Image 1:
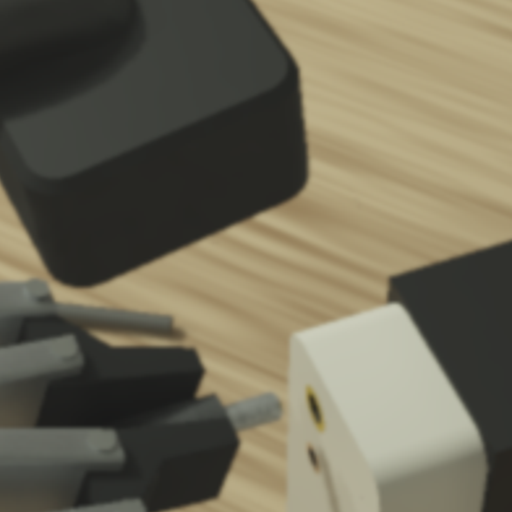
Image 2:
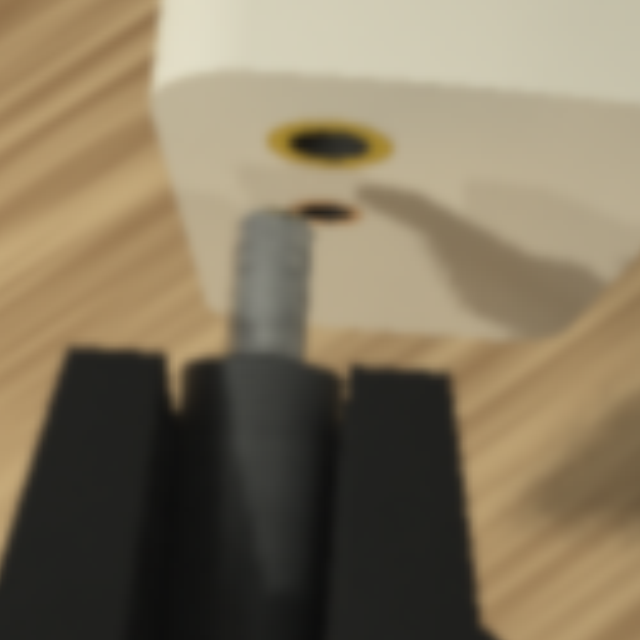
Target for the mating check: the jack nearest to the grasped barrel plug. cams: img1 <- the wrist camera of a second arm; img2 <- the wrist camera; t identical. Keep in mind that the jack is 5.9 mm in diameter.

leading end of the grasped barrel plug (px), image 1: [279, 404]
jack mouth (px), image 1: [315, 408]
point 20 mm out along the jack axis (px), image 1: [210, 442]
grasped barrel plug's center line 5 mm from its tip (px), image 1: [253, 412]
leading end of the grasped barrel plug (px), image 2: [274, 217]
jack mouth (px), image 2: [329, 145]
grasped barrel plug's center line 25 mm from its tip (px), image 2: [245, 586]
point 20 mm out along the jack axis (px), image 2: [310, 430]
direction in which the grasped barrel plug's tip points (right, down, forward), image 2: [0.08, -0.99, 0.14]
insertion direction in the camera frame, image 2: [0.08, -0.99, 0.12]
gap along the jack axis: 5.5 mm
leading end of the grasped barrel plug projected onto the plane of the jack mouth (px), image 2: [280, 143]
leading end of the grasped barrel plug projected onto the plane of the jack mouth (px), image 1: [307, 395]
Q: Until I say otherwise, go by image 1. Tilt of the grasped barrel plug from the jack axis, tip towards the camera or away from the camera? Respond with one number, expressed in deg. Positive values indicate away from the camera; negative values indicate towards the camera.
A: +1
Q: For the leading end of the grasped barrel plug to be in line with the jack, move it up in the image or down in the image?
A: down
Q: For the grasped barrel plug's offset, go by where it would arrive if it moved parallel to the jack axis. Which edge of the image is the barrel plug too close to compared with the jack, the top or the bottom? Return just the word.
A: top
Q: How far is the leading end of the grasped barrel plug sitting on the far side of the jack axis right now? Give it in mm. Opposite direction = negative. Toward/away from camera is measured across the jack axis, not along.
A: +2.2
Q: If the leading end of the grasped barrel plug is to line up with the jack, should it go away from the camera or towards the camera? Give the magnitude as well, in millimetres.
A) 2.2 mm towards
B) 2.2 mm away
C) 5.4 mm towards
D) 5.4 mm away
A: A
